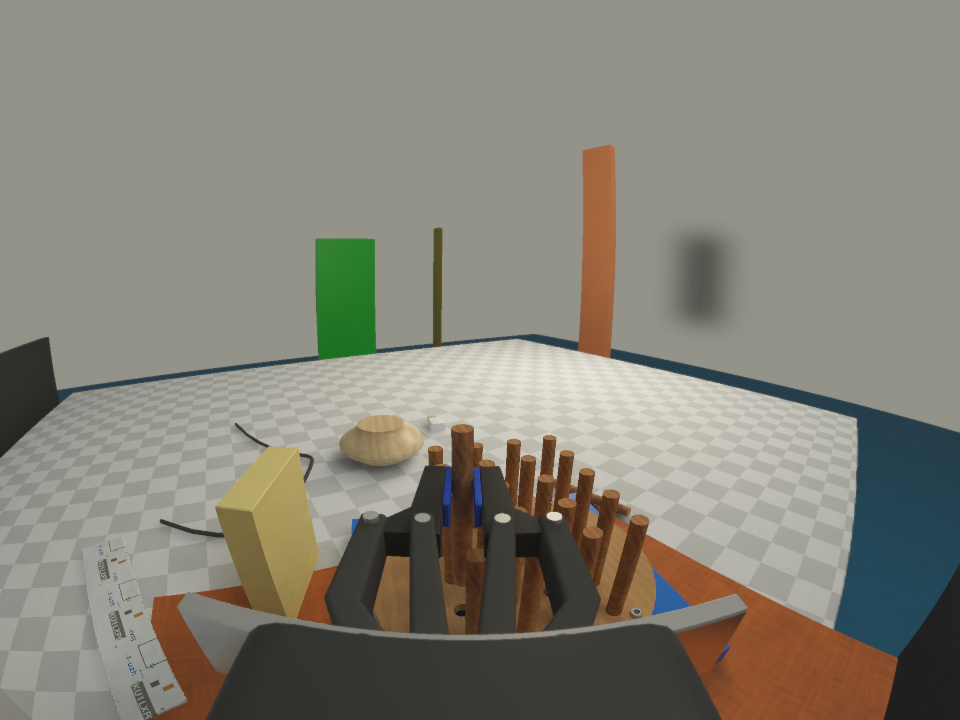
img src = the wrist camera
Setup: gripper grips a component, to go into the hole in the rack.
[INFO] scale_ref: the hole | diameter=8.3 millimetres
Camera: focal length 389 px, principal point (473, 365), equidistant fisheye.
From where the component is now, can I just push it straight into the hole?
Yes. It's lined up and straight, so push it straight in.
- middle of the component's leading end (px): (462, 580)
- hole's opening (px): (462, 610)
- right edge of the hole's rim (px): (471, 610)
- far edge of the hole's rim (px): (462, 604)
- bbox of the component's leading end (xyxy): [453, 574, 471, 586]
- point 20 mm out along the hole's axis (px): (462, 581)
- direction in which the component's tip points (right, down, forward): [-0.01, 0.98, 0.22]
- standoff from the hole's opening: 20.3 mm
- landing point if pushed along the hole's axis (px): (462, 610)
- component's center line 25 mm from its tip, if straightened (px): (462, 537)
